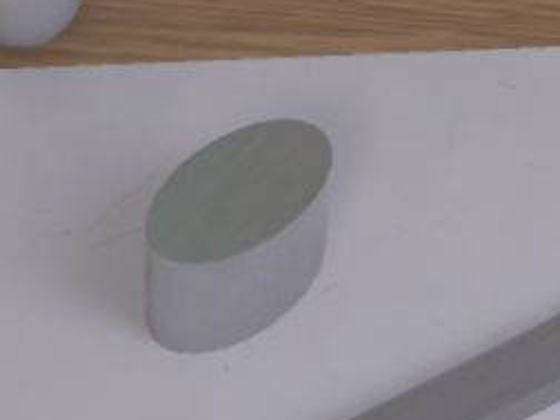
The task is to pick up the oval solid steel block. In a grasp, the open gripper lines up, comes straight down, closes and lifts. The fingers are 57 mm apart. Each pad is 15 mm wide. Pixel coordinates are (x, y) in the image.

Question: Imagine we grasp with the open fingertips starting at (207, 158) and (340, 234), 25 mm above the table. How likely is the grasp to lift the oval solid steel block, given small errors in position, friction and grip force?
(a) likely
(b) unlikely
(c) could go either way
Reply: c
